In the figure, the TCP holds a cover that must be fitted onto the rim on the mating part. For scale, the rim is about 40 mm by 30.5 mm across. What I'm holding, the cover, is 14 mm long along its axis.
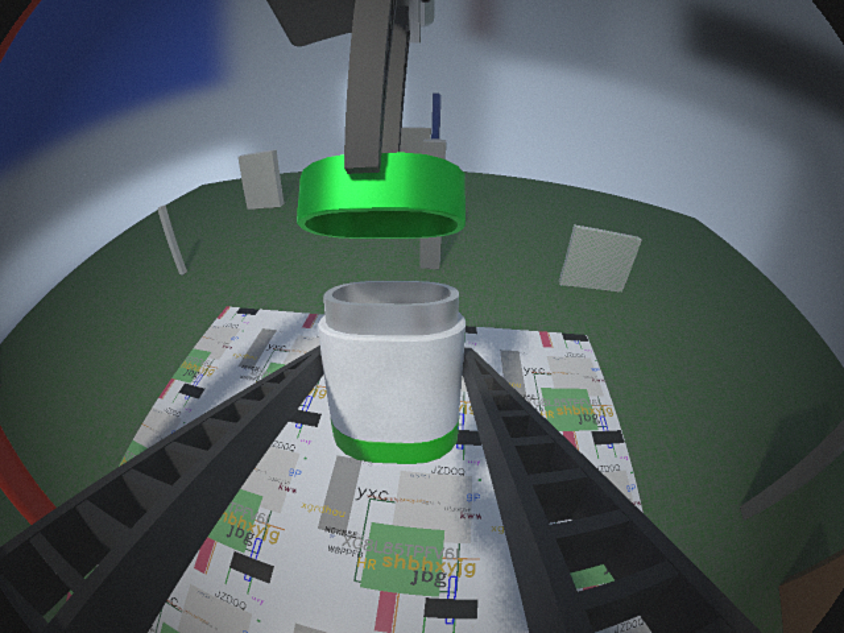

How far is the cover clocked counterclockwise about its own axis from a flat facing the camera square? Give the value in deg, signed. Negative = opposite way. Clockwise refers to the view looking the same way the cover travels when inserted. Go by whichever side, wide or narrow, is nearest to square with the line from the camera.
-6
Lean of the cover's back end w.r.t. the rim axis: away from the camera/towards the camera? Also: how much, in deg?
Away, 15°
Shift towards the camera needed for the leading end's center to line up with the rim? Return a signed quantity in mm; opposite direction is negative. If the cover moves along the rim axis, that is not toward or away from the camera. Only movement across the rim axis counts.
-4.6
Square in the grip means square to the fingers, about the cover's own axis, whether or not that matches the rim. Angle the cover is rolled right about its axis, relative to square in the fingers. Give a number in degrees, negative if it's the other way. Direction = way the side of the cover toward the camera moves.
2
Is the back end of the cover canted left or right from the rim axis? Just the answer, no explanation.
Right
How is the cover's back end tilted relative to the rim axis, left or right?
Right
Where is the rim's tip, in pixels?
(391, 291)
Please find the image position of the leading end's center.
(381, 226)
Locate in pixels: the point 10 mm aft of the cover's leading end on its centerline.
(382, 192)
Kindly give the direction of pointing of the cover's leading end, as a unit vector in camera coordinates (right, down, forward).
[-0.01, 1.00, 0.06]
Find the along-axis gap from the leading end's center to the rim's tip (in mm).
19.3 mm
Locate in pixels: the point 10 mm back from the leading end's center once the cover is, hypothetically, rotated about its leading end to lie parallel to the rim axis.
(381, 190)
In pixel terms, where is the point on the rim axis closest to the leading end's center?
(390, 226)
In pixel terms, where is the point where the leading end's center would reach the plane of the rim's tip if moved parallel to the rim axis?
(382, 295)
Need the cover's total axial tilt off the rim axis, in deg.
15°
